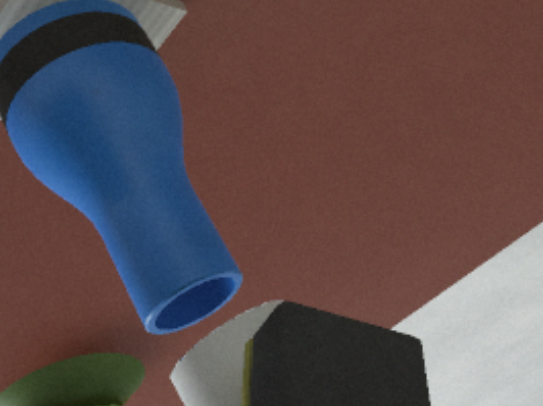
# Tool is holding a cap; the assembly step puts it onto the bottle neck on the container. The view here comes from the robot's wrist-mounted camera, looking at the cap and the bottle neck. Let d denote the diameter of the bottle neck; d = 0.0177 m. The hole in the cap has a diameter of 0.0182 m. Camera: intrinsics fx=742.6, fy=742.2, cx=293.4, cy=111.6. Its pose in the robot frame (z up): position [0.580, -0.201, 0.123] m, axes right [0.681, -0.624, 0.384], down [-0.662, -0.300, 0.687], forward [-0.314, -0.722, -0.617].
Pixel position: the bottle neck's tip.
(196, 303)
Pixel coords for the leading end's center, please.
(230, 340)
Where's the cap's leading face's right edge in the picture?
(287, 303)
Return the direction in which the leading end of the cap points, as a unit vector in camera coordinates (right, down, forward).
[-0.54, -0.72, 0.43]
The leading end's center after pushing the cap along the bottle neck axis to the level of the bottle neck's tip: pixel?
(206, 296)
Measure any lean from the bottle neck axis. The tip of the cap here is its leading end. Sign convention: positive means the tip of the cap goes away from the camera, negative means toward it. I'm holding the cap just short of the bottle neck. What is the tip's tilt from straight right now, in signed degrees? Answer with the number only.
-3
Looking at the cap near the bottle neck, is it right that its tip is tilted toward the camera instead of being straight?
Yes
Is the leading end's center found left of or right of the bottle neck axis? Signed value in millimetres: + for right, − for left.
+2.1
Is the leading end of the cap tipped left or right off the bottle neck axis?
left
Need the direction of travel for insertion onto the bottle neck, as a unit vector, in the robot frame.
[-0.02, 0.19, -0.98]
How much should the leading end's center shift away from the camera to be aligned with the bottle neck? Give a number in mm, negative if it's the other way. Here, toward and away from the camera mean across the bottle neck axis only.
+0.7
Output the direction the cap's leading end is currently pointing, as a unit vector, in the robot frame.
[-0.02, 0.25, -0.97]
